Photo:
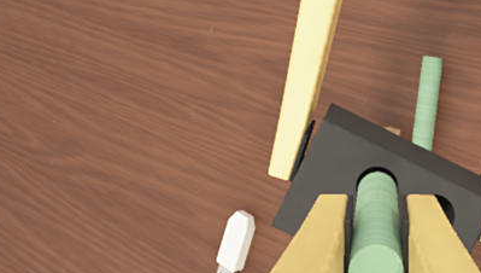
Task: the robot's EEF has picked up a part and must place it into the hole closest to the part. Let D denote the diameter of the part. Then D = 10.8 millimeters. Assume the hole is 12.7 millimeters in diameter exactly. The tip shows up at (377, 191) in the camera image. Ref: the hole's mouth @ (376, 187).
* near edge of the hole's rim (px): (377, 166)
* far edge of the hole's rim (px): (376, 209)
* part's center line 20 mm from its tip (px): (376, 218)
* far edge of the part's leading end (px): (376, 211)
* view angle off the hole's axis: 17.7 degrees
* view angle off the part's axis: 18.0 degrees
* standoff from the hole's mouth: 8.3 mm
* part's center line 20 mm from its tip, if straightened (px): (376, 218)
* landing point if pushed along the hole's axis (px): (377, 182)
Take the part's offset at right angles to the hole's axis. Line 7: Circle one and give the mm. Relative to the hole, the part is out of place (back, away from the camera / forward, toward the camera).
Forward, toward the camera, 1.6 mm
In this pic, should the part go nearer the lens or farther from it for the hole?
Farther
